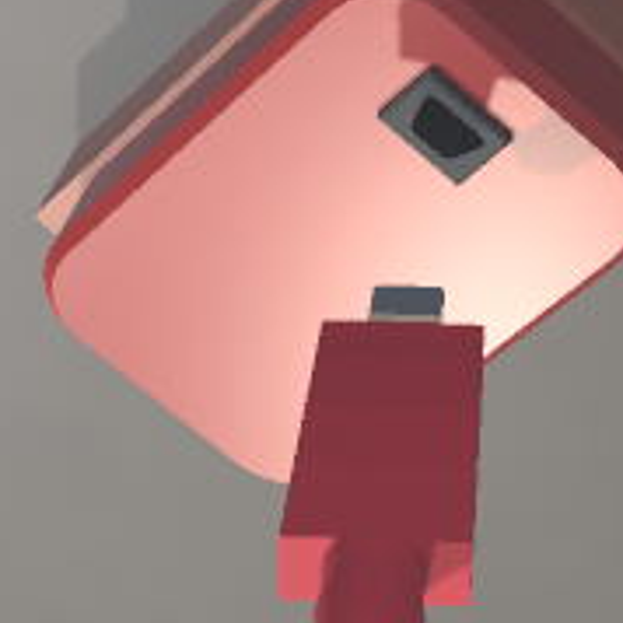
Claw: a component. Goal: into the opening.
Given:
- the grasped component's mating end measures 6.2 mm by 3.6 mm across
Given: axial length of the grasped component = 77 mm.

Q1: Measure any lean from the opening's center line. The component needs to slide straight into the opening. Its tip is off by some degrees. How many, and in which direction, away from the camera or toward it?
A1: 8.8 degrees, away from the camera.
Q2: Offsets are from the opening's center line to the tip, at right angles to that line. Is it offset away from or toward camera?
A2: Away
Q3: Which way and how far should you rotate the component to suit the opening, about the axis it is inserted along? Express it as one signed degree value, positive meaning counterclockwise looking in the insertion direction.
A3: -41.8°
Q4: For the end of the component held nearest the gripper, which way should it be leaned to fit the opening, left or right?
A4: left
